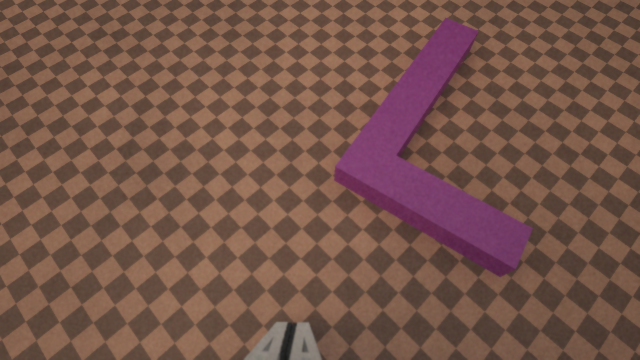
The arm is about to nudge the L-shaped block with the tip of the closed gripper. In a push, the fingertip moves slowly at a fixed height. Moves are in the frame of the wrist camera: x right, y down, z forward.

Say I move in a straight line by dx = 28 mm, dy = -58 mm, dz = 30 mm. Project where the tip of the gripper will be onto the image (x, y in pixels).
(365, 161)

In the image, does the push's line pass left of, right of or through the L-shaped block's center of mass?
Left of it

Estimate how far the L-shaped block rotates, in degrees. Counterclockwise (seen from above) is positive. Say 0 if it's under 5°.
-9

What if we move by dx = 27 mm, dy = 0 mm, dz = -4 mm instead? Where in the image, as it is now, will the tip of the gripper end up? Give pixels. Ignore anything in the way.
(375, 340)
